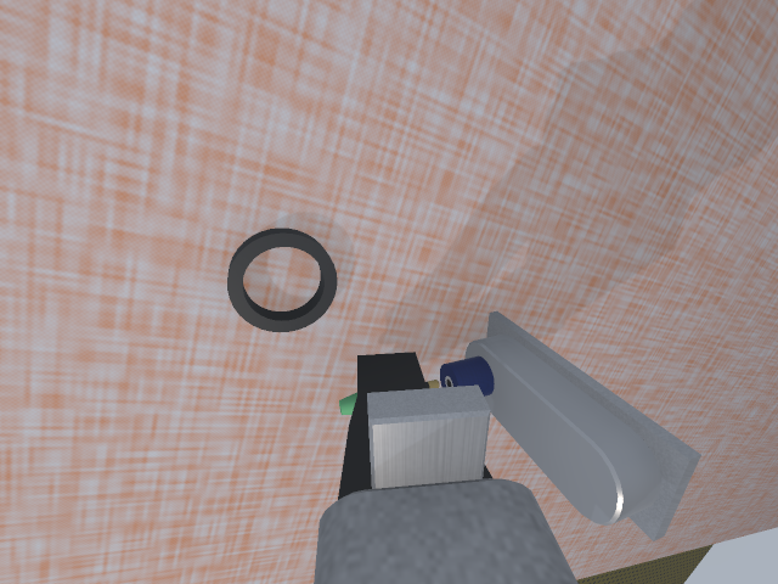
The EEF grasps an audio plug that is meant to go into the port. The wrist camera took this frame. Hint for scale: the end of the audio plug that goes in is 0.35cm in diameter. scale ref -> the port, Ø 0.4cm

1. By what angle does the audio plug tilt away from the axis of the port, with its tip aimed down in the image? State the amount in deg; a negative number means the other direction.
+0.5

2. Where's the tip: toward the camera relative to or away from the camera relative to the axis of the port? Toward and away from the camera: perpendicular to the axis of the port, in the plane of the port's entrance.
Toward

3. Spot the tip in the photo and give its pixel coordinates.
(438, 383)

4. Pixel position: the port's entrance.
(449, 384)

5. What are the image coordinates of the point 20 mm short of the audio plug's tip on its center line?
(387, 396)

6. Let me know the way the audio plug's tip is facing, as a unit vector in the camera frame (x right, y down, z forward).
[0.95, -0.15, 0.27]

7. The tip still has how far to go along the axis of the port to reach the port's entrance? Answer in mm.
6 mm

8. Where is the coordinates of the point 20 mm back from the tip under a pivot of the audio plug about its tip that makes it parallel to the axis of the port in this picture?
(388, 396)

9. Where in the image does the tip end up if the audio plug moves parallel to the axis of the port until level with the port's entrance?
(451, 380)
